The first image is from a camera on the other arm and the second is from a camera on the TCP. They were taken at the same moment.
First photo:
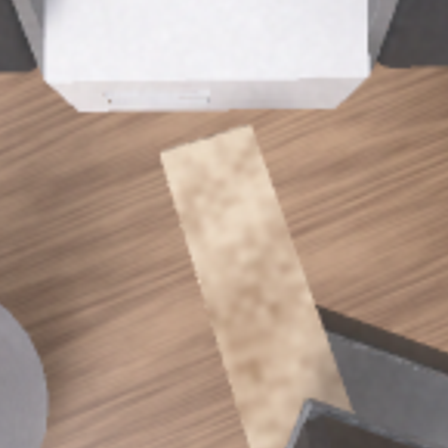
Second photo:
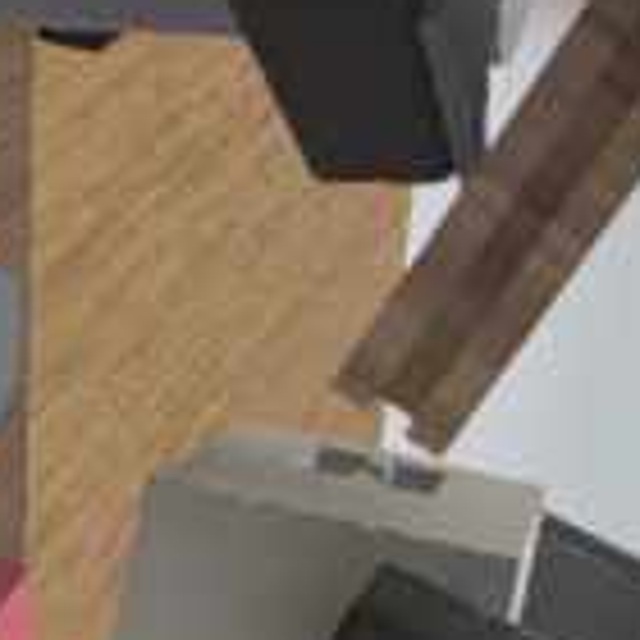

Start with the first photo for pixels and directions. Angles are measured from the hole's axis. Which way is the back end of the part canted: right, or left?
It's canted right.
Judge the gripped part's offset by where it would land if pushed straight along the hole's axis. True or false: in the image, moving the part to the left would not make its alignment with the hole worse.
True
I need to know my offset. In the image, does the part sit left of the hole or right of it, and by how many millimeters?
Right of it, 6.3 mm
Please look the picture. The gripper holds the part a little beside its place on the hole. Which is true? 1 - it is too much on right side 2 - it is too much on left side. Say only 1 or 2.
1
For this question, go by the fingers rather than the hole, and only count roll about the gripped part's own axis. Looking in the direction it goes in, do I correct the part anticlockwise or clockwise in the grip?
anticlockwise
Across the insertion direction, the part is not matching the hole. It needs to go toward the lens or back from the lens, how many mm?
Back from the lens, 2.0 mm.
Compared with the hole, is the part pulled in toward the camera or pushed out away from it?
Pulled in
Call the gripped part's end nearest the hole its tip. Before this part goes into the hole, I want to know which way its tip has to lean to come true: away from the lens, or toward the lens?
Toward the lens
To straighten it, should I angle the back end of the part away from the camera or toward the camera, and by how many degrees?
Away from the camera, 24 degrees
